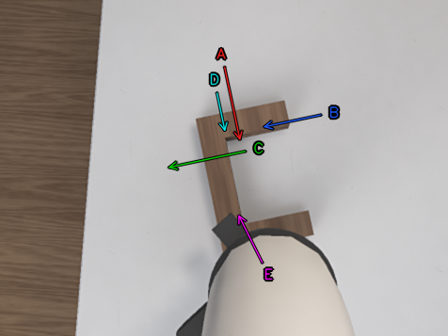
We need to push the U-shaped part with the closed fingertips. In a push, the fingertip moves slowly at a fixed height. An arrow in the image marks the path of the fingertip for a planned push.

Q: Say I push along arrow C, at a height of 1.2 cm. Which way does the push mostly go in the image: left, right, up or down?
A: left

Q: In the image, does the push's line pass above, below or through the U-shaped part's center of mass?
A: Above it

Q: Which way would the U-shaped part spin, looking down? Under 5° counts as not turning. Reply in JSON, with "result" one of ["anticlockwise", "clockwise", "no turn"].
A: {"result": "anticlockwise"}
